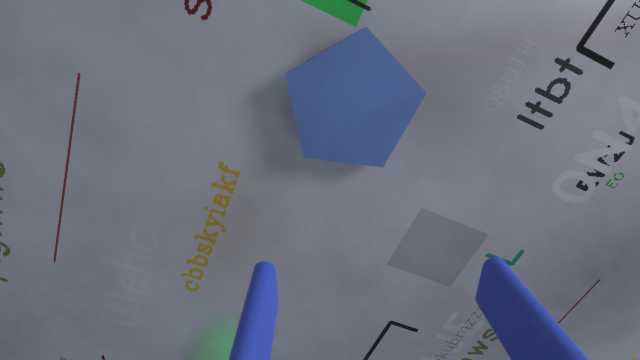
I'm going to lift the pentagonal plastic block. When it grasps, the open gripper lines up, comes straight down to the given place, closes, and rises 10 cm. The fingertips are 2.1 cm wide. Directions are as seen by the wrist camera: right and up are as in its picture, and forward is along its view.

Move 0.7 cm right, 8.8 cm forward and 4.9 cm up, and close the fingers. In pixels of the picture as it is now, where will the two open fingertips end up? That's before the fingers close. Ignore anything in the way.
(308, 157) and (418, 155)

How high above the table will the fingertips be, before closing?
0.8 cm

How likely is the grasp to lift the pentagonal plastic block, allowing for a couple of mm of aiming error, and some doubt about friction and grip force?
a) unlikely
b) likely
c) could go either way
a
